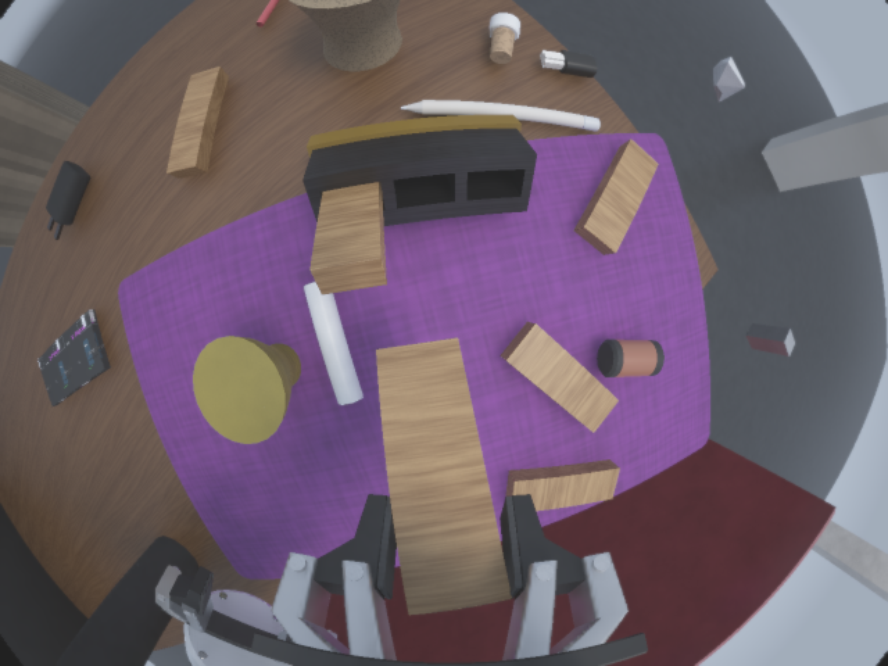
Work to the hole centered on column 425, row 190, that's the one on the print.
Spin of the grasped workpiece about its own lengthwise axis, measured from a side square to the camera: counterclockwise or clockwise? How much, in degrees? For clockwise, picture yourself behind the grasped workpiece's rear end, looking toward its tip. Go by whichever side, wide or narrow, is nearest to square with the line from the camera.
1 degree counterclockwise
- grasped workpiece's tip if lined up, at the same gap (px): (455, 335)
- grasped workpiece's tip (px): (418, 354)
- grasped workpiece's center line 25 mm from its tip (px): (428, 422)
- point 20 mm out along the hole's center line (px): (430, 215)
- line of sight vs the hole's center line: 34 degrees
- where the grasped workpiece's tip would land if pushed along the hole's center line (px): (400, 208)
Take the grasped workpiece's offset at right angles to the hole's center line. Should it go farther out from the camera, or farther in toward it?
Farther in toward the camera, 8.6 mm.
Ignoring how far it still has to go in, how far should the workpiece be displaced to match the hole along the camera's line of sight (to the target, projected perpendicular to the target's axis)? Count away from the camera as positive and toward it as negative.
-8.6 mm
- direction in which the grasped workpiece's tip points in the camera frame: [-0.17, -0.83, 0.54]
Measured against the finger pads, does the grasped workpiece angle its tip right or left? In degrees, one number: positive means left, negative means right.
+10
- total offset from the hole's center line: 15.9 mm
